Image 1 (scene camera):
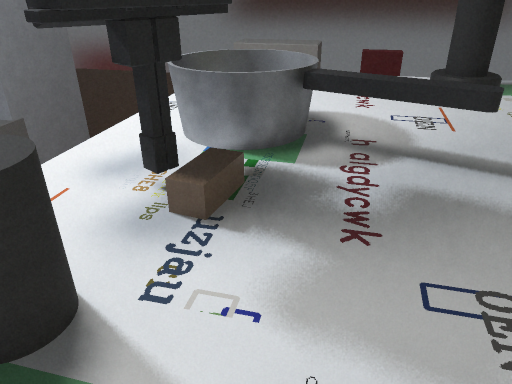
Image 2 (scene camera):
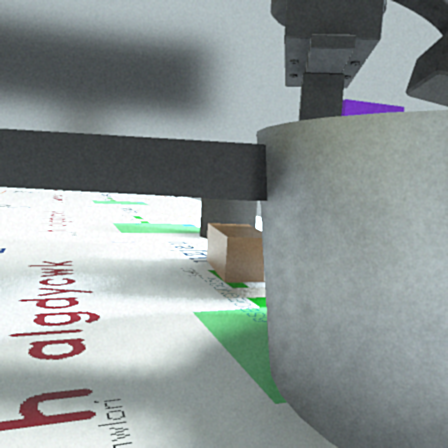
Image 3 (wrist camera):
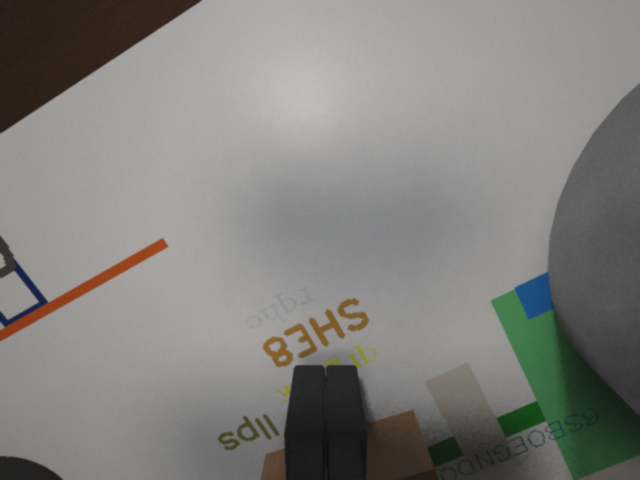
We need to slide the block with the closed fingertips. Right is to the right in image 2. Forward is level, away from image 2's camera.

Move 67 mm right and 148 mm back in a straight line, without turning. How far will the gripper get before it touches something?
About 66 mm
